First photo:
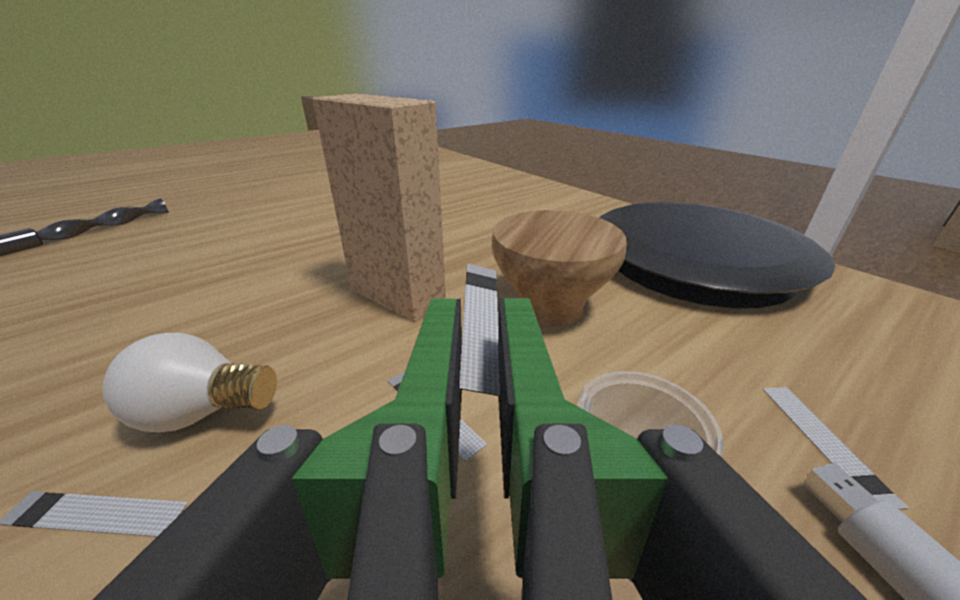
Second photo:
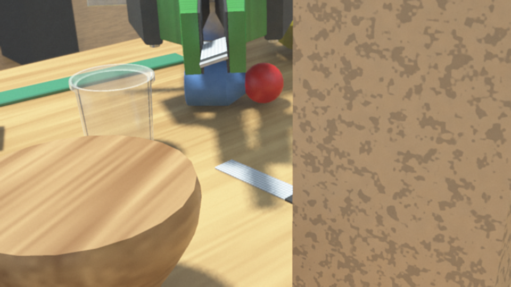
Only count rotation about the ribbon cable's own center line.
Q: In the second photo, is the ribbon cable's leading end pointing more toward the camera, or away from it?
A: toward
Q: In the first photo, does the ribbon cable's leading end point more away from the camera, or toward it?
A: away
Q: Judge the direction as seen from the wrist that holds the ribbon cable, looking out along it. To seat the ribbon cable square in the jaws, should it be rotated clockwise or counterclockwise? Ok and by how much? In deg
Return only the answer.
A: counterclockwise, 16°
